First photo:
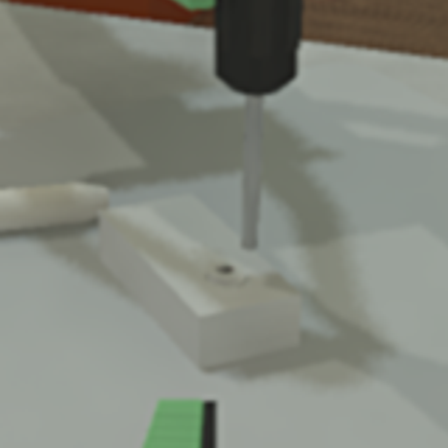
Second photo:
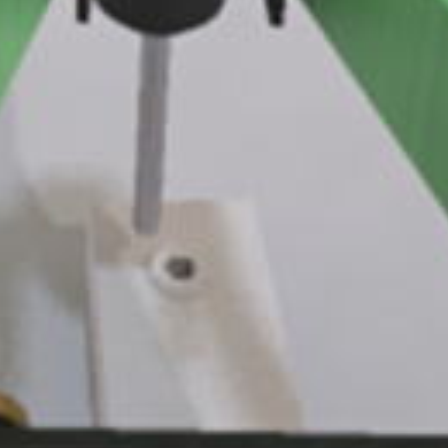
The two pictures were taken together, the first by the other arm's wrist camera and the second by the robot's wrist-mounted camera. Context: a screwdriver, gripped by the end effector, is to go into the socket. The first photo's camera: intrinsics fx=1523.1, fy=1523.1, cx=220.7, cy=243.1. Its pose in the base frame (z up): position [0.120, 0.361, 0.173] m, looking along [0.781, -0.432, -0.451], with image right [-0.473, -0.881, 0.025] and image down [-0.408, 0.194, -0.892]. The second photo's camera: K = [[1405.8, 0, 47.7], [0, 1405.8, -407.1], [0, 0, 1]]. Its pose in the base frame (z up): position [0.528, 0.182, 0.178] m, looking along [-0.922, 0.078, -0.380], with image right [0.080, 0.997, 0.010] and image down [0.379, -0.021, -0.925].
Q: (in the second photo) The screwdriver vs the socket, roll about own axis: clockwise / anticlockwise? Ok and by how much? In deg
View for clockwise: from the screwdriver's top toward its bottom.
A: Unclear from this view: probably between 21° clockwise and 14° anticlockwise. I'd look again from closer, or from another side.
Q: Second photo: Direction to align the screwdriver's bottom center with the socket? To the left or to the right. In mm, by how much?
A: Right, 5.0 mm
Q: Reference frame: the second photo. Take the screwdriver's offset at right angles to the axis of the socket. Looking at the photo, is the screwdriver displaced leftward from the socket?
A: Yes
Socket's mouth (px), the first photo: [225, 269]
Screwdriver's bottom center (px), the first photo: [249, 247]
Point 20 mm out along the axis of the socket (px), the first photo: [227, 187]
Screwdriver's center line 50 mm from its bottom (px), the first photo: [257, 32]
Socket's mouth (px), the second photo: [180, 267]
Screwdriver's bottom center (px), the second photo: [146, 227]
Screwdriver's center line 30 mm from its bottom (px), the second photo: [154, 57]
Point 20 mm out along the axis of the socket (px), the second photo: [187, 157]
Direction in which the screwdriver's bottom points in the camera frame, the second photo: [-0.01, 0.93, 0.38]
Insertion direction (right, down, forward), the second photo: [-0.01, 0.93, 0.38]
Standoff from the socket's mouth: 5.4 mm
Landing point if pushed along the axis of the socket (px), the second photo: [145, 256]
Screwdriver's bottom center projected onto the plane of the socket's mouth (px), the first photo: [248, 269]
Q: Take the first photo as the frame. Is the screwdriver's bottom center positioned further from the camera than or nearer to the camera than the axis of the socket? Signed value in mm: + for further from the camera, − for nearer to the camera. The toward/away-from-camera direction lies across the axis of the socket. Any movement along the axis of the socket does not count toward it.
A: +0.4
